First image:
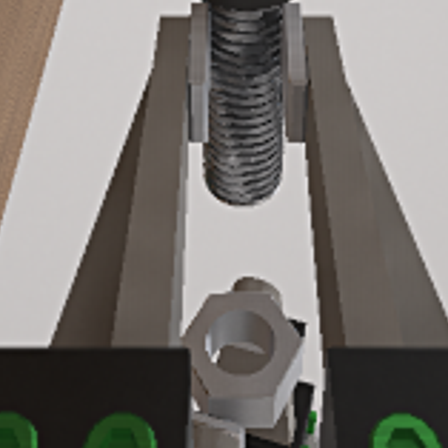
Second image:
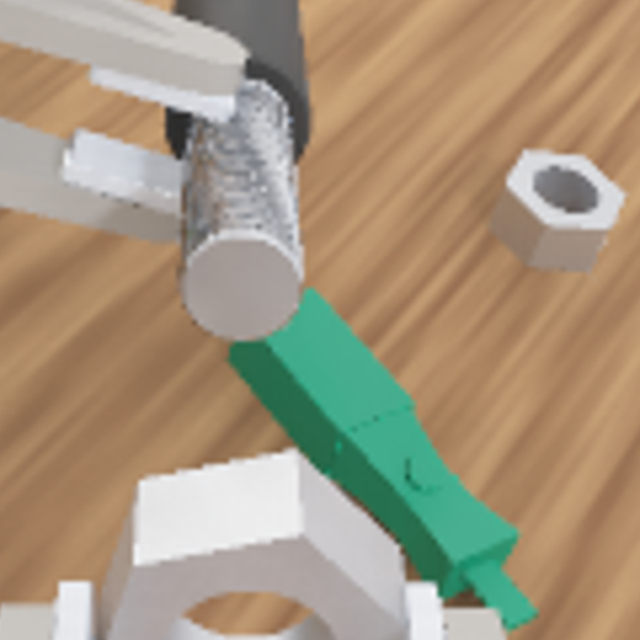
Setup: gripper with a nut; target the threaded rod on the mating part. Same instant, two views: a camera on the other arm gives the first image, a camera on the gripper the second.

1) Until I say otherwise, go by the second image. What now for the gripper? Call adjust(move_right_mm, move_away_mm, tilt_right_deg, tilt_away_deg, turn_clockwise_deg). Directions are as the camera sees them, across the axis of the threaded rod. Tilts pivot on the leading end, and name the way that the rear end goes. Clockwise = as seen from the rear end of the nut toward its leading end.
adjust(0.0, 0.1, 0, 0, 0)
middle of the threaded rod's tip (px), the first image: (242, 176)
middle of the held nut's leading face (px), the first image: (240, 341)
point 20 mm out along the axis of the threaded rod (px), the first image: (241, 259)
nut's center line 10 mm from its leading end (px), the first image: (240, 373)
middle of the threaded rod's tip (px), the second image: (241, 289)
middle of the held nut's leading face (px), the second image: (247, 572)
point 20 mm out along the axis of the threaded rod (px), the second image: (243, 401)
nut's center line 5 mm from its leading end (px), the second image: (248, 615)
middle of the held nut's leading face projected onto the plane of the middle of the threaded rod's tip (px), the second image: (241, 288)
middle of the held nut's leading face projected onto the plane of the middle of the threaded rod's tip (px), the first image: (243, 177)
